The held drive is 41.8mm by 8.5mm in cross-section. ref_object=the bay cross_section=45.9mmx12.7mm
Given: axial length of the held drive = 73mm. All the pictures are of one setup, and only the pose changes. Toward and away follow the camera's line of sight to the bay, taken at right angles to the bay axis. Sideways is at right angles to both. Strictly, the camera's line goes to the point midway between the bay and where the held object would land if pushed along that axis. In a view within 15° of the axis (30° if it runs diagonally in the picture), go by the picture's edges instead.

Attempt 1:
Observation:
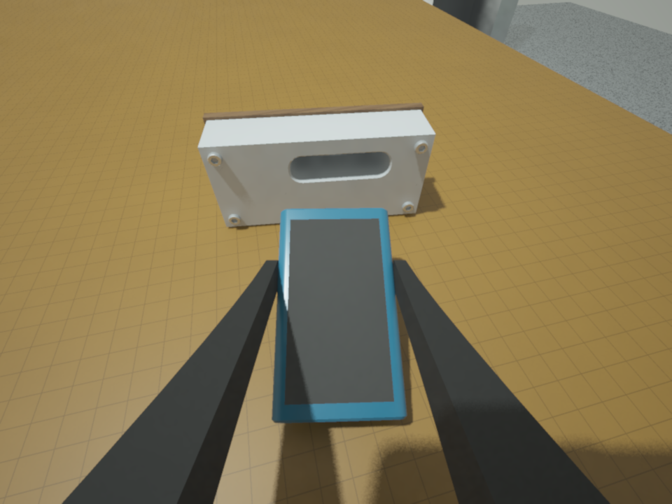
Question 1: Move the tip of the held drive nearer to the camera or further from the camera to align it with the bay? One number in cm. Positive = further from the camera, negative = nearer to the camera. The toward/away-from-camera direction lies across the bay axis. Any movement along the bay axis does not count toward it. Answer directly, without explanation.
0.10
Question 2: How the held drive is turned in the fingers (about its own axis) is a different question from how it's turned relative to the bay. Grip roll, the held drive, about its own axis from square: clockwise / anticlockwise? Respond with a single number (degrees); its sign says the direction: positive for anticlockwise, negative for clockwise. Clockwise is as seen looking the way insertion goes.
-1
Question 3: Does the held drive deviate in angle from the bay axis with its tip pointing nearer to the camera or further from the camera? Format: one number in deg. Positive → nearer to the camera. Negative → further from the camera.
19
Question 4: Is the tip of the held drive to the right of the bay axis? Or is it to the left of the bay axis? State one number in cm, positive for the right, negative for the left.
-0.60
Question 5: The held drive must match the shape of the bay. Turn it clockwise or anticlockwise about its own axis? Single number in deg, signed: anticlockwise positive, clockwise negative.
0
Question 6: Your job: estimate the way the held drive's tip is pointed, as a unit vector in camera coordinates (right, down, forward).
[-0.02, -0.93, 0.36]

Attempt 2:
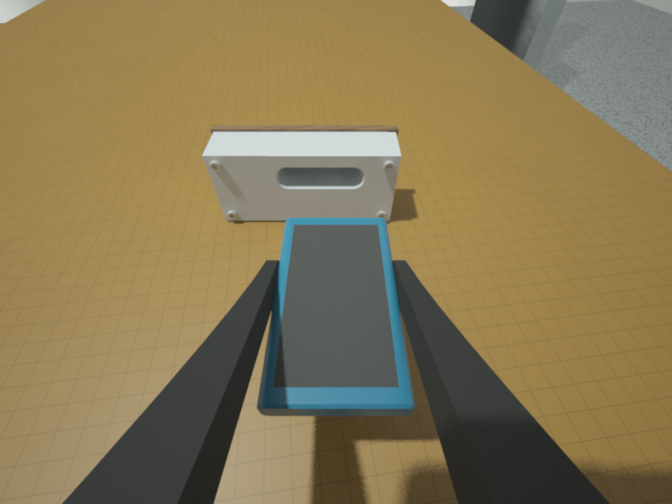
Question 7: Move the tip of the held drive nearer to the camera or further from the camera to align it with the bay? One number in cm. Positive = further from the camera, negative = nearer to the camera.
1.22
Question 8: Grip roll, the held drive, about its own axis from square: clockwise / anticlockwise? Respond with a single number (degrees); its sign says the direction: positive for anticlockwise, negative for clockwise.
0
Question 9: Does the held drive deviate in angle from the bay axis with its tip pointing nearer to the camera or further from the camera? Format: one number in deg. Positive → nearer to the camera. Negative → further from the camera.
-2
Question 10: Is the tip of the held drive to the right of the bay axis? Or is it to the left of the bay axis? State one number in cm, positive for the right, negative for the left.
0.80
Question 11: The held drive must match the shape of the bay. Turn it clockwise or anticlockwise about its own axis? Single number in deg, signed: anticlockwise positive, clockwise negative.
0
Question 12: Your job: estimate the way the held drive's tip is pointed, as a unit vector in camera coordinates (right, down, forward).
[0.00, -0.75, 0.67]

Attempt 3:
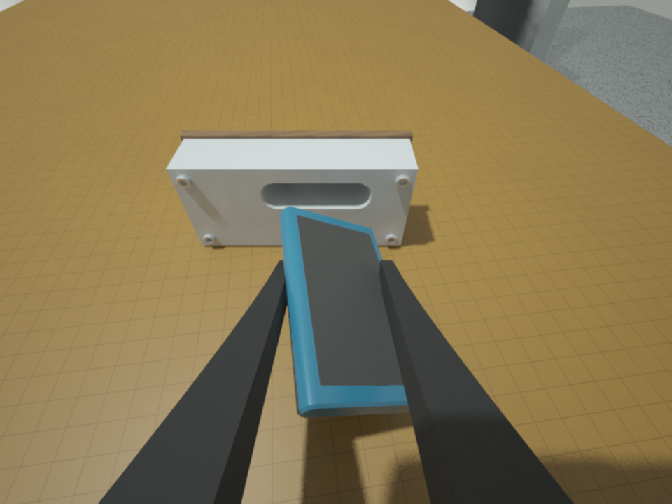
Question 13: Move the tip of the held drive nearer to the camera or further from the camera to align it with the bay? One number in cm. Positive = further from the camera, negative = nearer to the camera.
-0.34
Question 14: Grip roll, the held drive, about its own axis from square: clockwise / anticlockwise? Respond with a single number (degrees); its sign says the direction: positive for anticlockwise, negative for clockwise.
-28
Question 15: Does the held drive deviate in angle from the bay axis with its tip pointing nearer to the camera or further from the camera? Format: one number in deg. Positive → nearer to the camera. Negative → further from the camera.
-1
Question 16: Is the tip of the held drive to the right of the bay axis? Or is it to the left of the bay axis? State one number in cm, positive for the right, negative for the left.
0.57
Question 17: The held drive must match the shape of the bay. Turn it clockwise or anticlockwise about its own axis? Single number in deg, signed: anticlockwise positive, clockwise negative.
28
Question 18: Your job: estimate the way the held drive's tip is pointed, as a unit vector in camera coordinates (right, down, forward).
[-0.17, -0.75, 0.64]

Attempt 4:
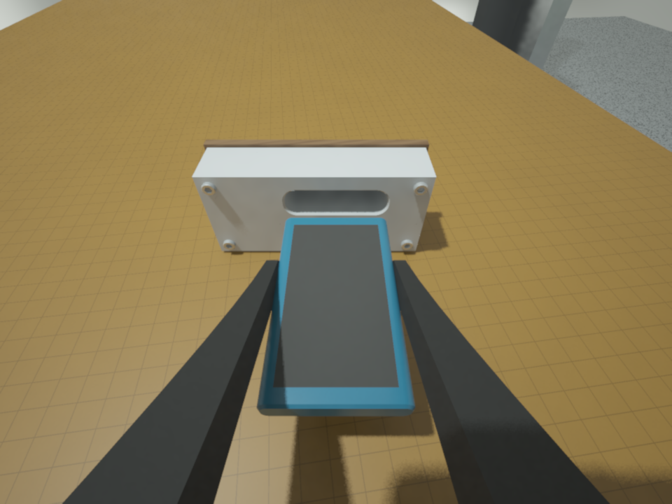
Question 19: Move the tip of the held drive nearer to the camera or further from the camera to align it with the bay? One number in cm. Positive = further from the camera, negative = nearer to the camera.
0.00
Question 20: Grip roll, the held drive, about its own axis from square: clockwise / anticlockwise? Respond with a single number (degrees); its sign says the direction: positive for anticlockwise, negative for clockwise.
0
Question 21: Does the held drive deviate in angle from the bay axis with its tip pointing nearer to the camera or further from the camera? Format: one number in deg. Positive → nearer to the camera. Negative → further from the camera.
0
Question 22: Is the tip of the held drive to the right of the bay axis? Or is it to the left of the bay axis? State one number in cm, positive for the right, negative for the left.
0.00
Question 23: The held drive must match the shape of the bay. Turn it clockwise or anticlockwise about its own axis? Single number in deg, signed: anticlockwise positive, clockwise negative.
0
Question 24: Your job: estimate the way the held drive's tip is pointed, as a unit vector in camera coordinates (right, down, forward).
[0.00, -0.75, 0.67]

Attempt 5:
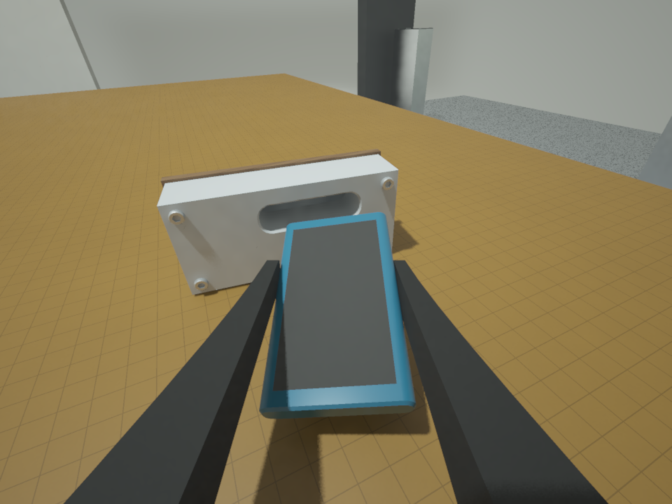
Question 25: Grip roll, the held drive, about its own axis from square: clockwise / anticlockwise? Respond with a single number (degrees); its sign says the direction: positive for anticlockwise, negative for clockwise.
10
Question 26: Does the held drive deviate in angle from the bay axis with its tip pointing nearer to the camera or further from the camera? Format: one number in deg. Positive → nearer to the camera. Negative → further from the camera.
6
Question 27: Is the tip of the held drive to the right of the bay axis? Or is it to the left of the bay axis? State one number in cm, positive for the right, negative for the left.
0.67
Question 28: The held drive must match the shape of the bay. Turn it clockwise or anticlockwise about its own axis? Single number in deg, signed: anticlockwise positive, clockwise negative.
-10
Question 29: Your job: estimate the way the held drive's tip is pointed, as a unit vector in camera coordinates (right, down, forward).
[0.00, -0.75, 0.67]

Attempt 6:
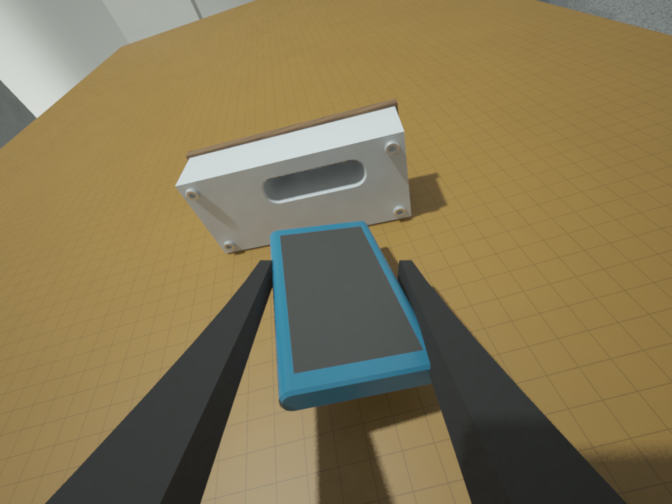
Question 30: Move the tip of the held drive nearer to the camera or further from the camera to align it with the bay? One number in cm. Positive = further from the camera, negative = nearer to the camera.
-1.11
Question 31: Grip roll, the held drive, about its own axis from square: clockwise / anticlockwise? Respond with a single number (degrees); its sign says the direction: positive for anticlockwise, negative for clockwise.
1
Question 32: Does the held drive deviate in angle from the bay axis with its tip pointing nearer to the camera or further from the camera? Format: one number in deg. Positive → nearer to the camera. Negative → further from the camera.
-12
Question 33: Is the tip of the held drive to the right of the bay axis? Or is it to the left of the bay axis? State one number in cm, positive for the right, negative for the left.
0.30
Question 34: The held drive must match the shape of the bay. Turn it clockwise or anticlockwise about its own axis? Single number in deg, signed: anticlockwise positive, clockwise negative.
14
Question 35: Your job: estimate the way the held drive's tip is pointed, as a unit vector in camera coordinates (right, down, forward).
[-0.19, -0.57, 0.80]

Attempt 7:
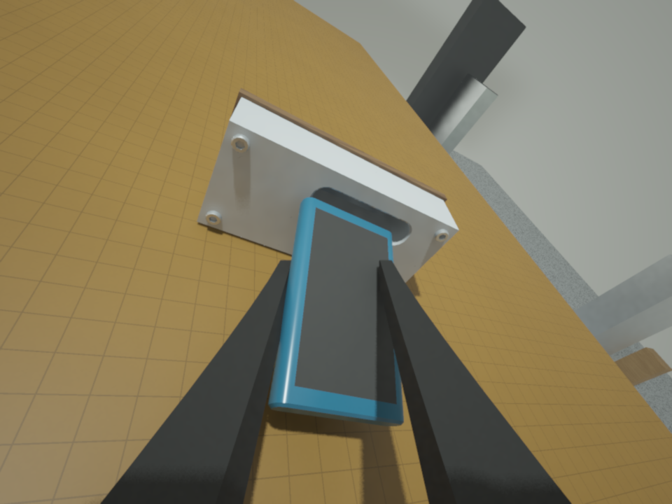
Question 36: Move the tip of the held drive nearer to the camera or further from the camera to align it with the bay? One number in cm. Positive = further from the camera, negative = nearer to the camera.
0.15
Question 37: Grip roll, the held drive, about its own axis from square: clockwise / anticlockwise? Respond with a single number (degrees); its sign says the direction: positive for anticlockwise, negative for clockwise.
-30
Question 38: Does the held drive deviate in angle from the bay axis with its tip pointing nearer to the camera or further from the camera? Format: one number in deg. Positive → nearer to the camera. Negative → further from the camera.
11
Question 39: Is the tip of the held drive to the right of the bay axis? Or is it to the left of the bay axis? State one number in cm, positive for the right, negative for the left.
-0.58
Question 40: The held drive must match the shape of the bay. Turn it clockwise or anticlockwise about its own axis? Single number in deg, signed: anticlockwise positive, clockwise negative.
1
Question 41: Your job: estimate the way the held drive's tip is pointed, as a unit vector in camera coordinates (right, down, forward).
[0.05, -0.81, 0.58]
